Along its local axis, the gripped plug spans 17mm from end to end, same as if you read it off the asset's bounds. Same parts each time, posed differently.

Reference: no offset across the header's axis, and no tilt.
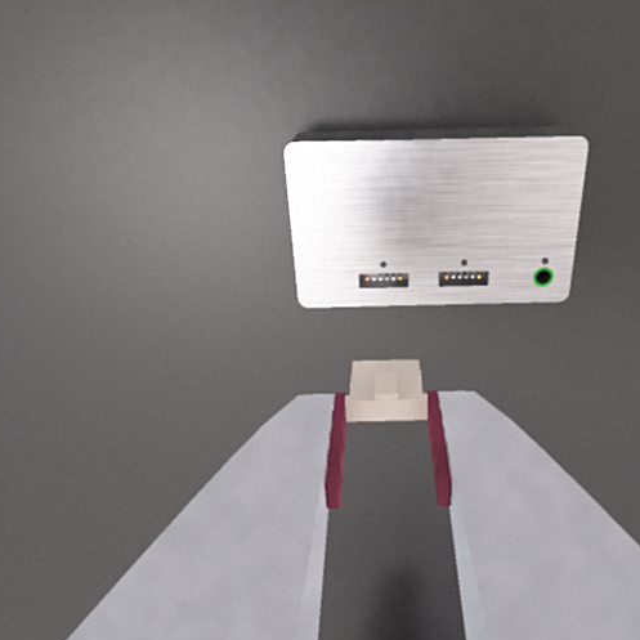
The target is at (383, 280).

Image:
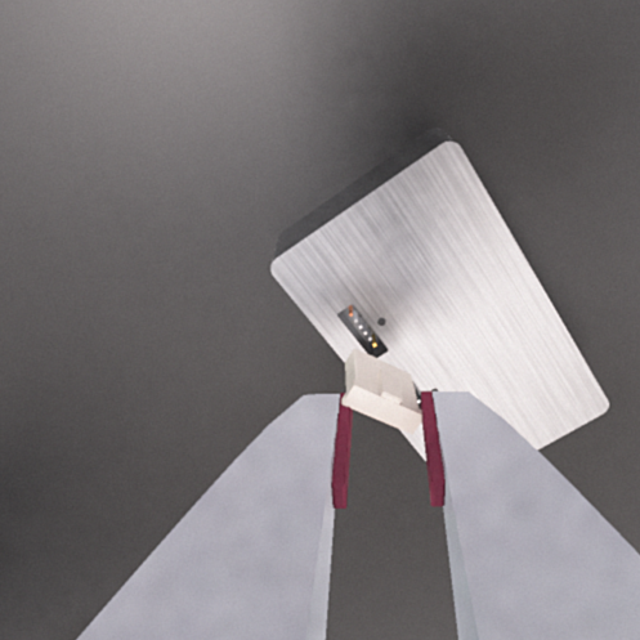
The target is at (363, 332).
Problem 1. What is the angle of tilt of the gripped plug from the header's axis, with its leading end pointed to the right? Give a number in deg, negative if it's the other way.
0
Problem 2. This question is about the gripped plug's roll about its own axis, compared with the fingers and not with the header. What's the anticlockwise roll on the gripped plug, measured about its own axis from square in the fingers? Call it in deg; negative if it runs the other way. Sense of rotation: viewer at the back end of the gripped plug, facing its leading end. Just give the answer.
-31
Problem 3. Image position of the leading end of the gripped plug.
(378, 368)

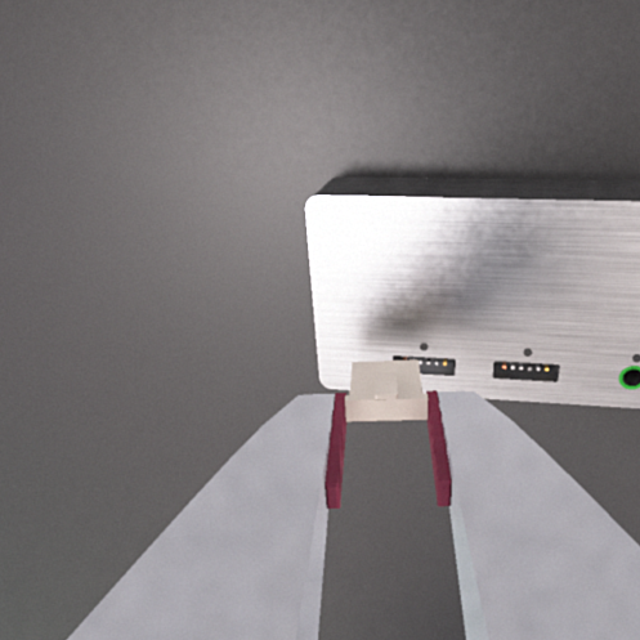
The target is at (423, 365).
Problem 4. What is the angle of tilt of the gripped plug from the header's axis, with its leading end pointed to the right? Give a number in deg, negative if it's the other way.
-9
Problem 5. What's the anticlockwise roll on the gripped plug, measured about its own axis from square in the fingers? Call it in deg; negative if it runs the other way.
0
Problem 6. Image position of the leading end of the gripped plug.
(385, 368)

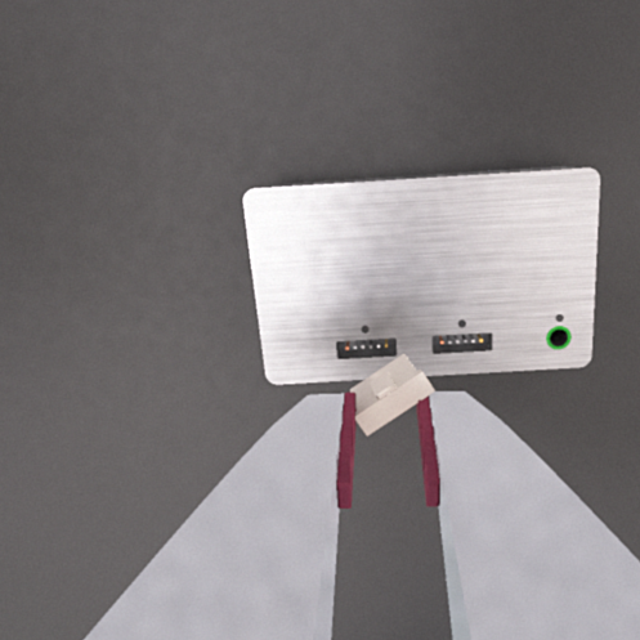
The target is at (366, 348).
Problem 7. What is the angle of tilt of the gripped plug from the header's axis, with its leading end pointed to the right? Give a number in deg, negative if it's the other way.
-9
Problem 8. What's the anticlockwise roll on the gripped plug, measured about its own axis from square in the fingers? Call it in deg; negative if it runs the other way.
31
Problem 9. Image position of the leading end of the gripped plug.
(381, 378)

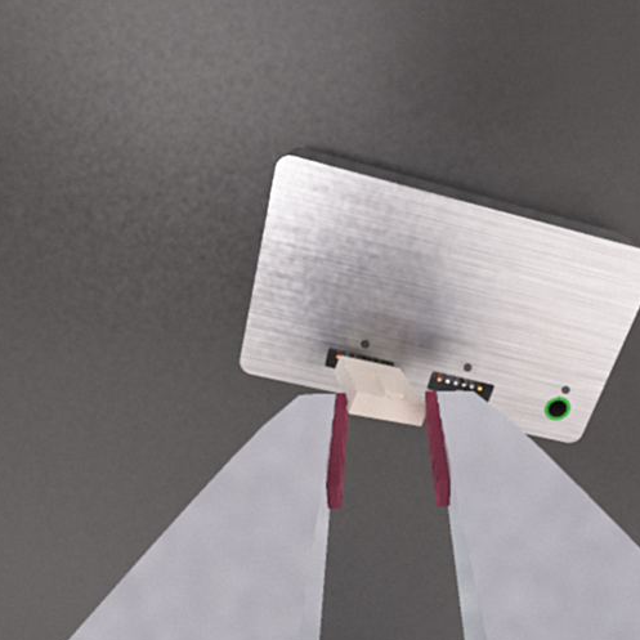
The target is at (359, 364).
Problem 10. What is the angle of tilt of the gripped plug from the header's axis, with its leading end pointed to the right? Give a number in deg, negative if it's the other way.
-15
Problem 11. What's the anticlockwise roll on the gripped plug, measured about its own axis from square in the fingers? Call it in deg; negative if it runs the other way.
-23
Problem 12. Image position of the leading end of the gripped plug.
(367, 370)

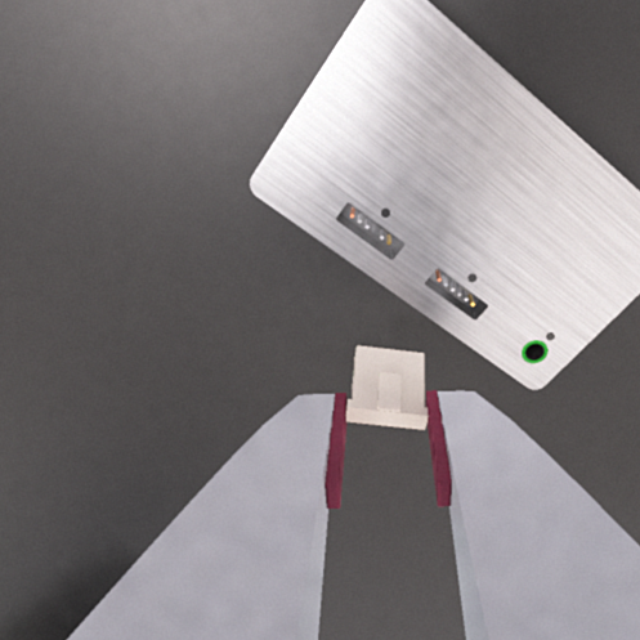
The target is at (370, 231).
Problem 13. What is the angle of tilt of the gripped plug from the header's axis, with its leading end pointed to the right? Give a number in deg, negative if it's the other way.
3
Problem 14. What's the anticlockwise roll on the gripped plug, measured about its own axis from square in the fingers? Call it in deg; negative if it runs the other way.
-8
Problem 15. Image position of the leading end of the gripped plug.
(389, 355)

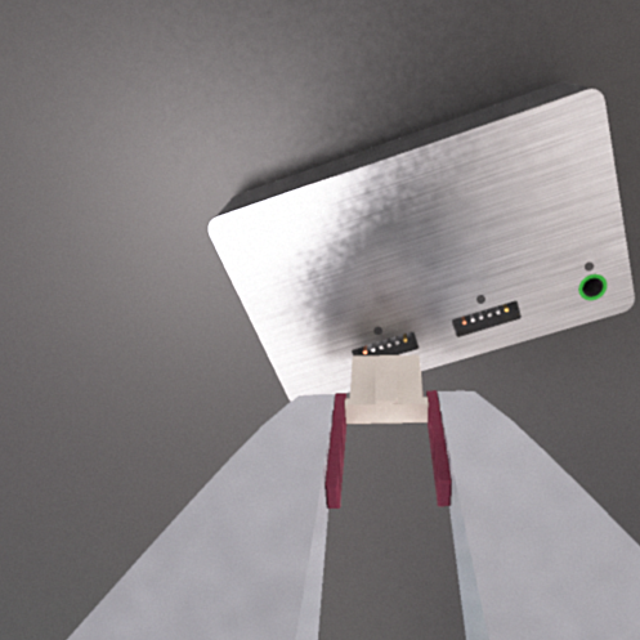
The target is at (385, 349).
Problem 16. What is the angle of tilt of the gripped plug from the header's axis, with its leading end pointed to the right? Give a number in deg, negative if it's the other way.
0
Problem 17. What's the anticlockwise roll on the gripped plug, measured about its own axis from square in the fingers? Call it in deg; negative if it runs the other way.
0
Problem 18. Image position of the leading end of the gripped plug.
(385, 362)

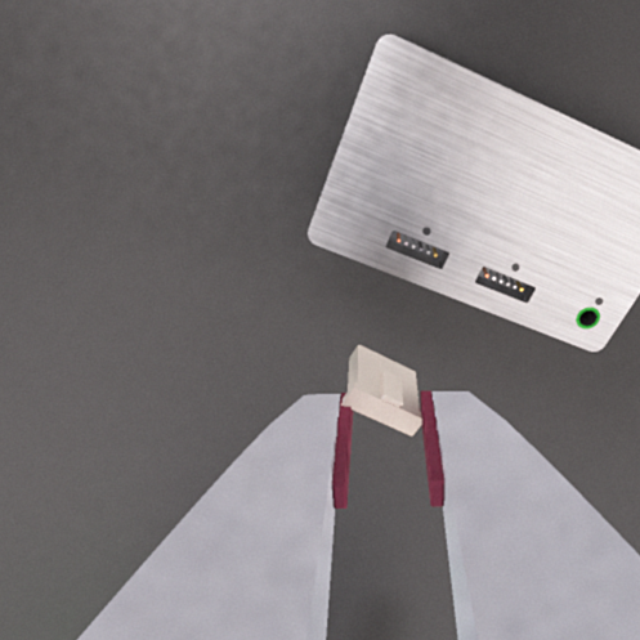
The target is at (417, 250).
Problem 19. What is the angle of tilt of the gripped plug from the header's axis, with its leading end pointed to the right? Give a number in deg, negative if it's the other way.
0
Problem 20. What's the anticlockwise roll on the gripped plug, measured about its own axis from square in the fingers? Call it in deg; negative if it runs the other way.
-32
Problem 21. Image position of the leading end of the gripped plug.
(382, 364)
